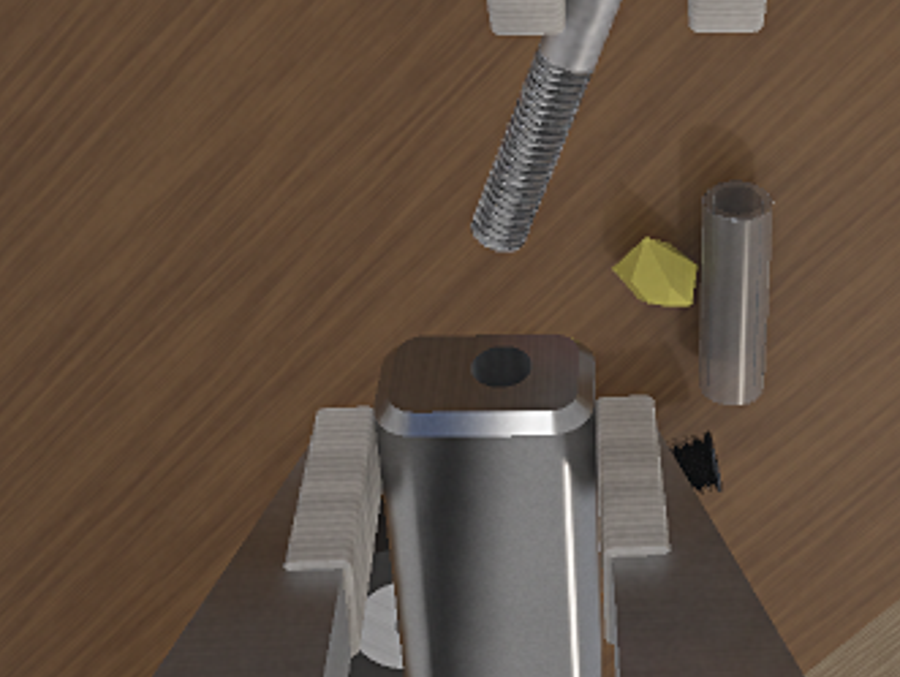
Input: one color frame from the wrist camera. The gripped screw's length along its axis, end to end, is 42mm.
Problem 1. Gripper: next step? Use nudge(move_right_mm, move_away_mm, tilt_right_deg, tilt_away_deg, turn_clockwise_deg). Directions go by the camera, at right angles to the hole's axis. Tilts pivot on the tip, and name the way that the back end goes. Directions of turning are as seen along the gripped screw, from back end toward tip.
nudge(-0.4, 12.0, -20, 1, 0)
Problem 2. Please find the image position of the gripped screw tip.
(497, 234)
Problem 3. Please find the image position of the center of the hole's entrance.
(501, 366)
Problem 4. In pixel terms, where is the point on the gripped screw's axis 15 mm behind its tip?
(543, 116)
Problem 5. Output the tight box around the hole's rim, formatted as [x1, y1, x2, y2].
[471, 346, 531, 387]
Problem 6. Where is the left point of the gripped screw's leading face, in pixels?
(469, 228)
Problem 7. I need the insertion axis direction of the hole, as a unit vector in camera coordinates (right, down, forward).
[0.02, 0.88, 0.47]
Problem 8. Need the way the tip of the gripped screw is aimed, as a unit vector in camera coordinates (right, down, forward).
[-0.33, 0.84, 0.43]
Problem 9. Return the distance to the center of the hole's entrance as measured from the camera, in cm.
18.9 cm
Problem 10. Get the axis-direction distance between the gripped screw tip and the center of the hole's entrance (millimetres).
28.1
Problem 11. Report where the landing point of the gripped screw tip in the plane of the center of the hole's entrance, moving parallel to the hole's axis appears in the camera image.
(509, 440)
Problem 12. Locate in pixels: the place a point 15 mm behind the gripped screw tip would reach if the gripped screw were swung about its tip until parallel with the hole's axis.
(489, 110)
